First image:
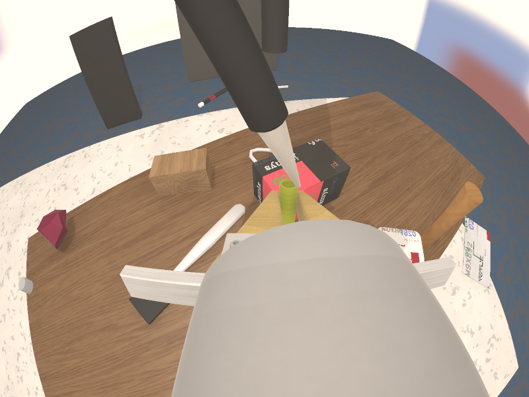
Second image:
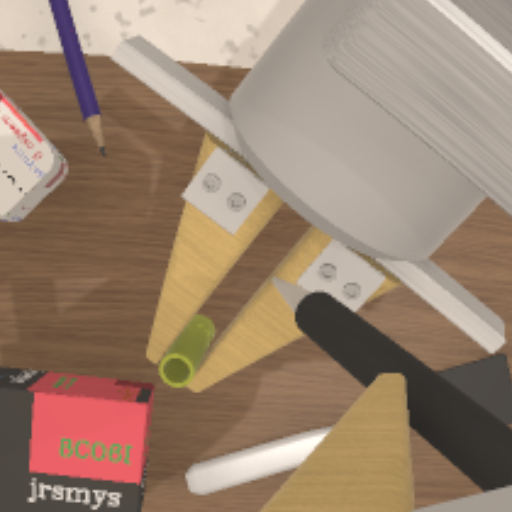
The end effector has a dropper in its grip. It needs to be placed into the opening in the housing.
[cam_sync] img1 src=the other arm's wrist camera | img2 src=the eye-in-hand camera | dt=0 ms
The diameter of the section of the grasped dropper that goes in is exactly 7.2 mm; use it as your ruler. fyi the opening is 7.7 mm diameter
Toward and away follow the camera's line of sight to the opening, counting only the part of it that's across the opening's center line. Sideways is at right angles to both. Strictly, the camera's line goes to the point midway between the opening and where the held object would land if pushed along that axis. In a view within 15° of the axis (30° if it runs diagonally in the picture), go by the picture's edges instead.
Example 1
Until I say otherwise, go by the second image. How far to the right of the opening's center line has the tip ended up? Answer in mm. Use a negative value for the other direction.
11.8

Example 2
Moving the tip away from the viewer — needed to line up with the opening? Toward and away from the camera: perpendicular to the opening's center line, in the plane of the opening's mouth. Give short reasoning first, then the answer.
The second image: tip at (274, 279), opening at (176, 370)
The first image: tip at (298, 185), opening at (289, 183)
Let g be the gap along the axis, d the offset away from the second image's camera, and s the offset to the right in the second image
s ≈ 11.8 mm
In the second image it looks -29.2 mm out along the axis: 0.45 g + 0.89 d - 0.05 s = -29.2
In the first image it looks -0.4 mm out along the axis: 0.86 g + 0.48 d - 0.15 s = -0.4
Solving: g = 27.2 mm, d = -45.9 mm
Final answer: yes

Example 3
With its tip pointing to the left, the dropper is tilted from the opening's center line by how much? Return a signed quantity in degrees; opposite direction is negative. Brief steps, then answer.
Tip at (274, 279)
50 mm back along its center line: (374, 359)
If it were straight, that would be at (241, 362)
The difference has a component of 118.5 px to the right
At about 5.61 px/mm, that's 118.5 / 5.61 = 21.1 mm
Its tail end leans asin(21.1 / 50) = 25° that way, so its tip points to the left
Final answer: 25
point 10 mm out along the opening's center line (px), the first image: (290, 167)
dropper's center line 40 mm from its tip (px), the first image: (236, 56)
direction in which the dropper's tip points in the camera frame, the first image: [0.38, 0.58, 0.72]
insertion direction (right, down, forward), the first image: [0.00, 0.83, 0.56]
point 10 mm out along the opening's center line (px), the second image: (168, 385)
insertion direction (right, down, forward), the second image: [0.00, -0.44, 0.90]
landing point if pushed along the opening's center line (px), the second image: (286, 249)
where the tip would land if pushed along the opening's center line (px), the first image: (291, 249)

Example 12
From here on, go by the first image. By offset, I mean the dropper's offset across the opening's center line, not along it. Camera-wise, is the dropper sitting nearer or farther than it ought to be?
nearer

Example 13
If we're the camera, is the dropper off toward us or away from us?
toward us

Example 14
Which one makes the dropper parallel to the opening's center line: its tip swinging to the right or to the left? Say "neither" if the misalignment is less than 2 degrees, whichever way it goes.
left

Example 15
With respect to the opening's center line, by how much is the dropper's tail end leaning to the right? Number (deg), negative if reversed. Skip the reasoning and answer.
-20
